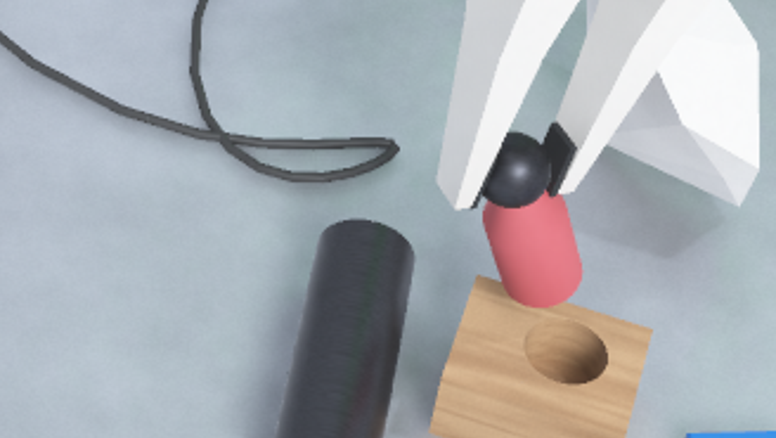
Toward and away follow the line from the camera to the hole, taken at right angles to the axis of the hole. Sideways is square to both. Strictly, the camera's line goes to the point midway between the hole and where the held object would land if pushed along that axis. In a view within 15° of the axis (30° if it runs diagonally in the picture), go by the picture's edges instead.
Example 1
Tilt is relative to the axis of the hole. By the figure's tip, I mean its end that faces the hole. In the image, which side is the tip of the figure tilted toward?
Right
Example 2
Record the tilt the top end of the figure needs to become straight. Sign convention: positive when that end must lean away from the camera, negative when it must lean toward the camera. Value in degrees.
15°
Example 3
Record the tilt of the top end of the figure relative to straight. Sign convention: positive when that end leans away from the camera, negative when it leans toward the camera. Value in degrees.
-15°
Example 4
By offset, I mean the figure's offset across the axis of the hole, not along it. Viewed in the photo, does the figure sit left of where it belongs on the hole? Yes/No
Yes
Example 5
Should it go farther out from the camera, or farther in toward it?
Farther in toward the camera, 10.1 mm.
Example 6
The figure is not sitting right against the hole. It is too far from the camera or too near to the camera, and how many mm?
Too far from the camera, by 10.1 mm.
